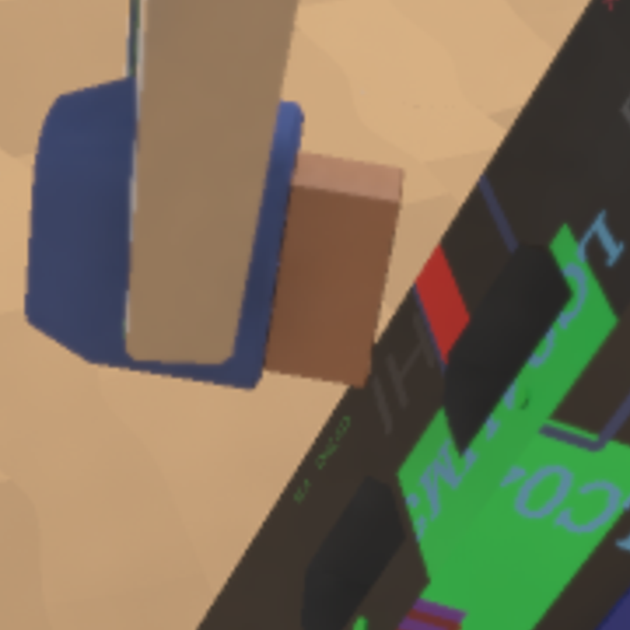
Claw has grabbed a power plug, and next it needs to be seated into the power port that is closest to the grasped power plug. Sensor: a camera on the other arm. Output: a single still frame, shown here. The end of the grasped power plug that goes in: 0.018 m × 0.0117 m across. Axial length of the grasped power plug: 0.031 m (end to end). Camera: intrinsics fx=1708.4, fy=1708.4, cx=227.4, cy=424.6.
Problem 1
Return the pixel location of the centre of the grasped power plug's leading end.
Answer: (386,267)
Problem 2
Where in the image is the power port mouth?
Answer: (498,338)
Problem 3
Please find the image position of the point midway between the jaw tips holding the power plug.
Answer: (170,286)
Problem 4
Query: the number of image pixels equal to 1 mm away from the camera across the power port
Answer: 5.3
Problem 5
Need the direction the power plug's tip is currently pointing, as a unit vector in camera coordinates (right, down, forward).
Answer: [0.98, 0.17, -0.04]
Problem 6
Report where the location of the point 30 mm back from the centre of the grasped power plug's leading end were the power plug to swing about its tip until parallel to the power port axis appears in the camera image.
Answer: (70,151)
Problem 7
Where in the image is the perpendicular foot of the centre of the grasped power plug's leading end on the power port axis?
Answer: (388,298)
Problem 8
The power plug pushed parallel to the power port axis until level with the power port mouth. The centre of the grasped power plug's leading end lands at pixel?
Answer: (495,307)
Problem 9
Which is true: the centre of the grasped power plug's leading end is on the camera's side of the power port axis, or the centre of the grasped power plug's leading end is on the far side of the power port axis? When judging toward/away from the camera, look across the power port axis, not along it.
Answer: Far side
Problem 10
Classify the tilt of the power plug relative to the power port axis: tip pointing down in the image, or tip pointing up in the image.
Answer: Up
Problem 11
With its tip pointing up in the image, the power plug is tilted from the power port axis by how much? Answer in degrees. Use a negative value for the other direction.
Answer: 11
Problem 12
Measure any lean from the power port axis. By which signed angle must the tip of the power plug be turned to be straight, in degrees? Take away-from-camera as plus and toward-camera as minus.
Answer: +22°
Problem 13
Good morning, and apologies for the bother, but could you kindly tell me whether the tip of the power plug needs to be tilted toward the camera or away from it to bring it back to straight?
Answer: Away
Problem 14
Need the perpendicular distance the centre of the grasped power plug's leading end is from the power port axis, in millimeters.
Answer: 3.6 mm
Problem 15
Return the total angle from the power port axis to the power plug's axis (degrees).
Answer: 24 degrees
